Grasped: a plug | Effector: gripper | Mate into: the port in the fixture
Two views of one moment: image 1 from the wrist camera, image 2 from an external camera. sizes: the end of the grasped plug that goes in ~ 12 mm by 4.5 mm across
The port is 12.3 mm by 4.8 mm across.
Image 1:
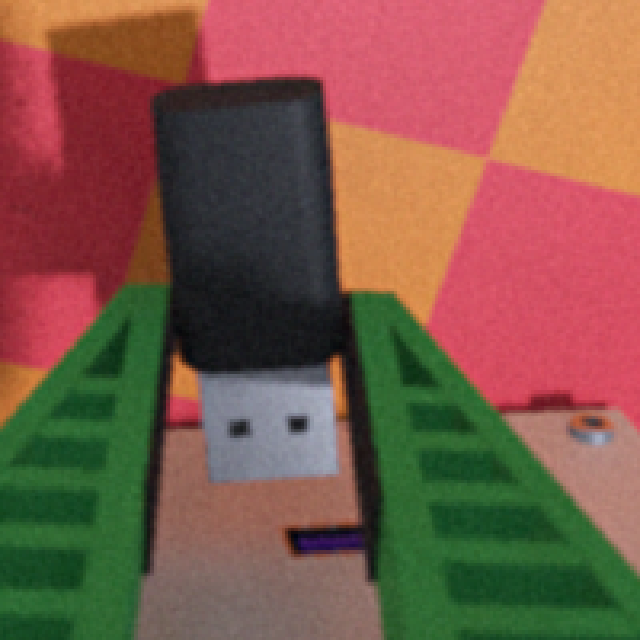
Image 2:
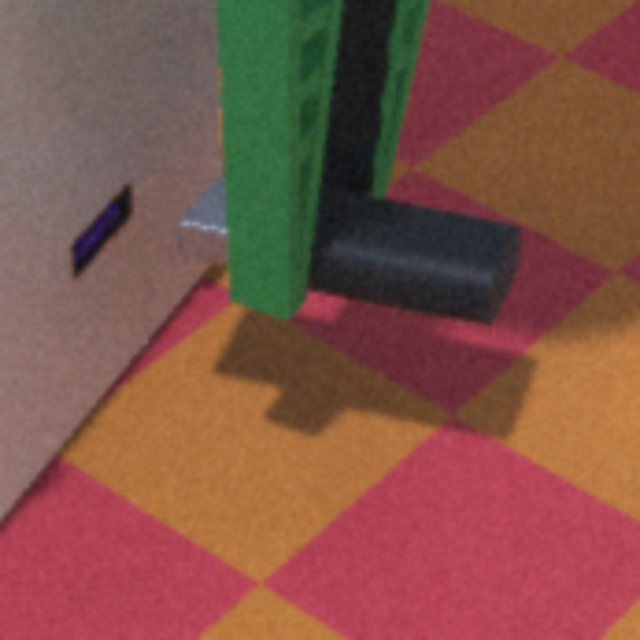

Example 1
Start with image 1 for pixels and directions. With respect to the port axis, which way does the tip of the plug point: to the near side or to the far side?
Far side
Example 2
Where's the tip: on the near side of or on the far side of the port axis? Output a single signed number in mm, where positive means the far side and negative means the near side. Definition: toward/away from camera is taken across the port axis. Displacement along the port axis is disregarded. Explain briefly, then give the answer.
Image 1: tip at [273, 467], port at [351, 538]
Image 2: tip at [196, 214], port at [102, 230]
Let g be the gap along the axis, d the offset away from image 1's camera, and s the offset to the right in image 1
s ≈ -7.7 mm
In image 1 it looks 5.8 mm out along the axis: 0.85 g + 0.53 d + 0.02 s = 5.8
In image 2 it looks -4.8 mm across the axis (down is positive): 0.87 d + 0.49 s = -4.8
Solving: g = 7.7 mm, d = -1.2 mm
=> -1.2
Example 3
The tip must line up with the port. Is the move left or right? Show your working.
Tip at [273, 467], port at [351, 538]
Gap along the axis ≈ 7.7 mm
Pushed straight in, it lands at [269, 538]
Its miss has a component of 81.5 px left
Scale that way ≈ 10.55 px/mm
Offset = 81.5 / 10.55 = 7.7 mm
=> Right
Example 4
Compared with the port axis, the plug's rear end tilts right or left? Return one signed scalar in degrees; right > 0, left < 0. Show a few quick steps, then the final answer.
Tip at [273, 467]
30 mm back along its center line: [244, 165]
If it were straight, that would be at [291, 160]
The difference has a component of 46.0 px left
At about 11.75 px/mm, that's 46.0 / 11.75 = 3.9 mm
Its rear end leans asin(3.9 / 30) = 7° that way, so its tip points right
=> -7
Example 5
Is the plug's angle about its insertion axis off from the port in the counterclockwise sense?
No.
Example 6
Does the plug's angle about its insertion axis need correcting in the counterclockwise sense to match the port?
Yes.
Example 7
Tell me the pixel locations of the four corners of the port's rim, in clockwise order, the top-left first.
[283, 528], [406, 521], [420, 548], [293, 555]
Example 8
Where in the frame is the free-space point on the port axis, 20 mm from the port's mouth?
[366, 348]
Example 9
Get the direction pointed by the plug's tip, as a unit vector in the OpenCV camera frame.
[0.10, 0.90, 0.42]
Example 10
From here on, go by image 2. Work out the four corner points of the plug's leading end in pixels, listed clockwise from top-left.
[216, 174], [214, 208], [176, 256], [178, 221]
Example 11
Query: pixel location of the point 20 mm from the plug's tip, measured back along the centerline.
[364, 247]
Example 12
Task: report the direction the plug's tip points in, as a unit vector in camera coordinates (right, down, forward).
[-0.97, -0.16, 0.17]
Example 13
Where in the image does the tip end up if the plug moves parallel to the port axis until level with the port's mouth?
[137, 196]
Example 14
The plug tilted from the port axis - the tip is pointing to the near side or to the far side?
Near side
